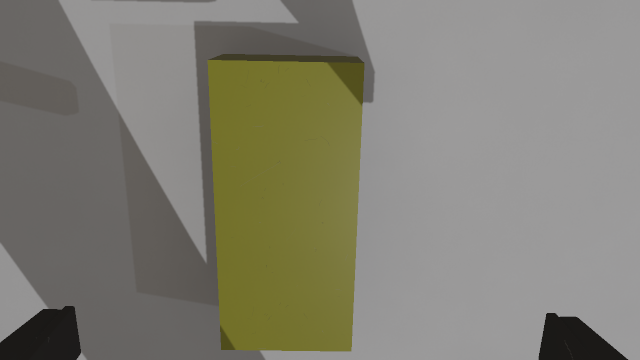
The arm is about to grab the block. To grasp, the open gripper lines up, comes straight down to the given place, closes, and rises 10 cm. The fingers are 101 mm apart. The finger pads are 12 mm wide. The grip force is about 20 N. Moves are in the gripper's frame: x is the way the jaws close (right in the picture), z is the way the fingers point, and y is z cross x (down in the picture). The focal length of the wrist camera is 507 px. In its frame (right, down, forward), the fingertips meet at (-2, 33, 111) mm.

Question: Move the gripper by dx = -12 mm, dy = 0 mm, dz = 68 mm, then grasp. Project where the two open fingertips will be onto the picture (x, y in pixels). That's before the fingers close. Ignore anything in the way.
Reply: (131, 214) and (423, 218)

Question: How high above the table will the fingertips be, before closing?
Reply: 35 mm

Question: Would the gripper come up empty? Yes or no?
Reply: Yes
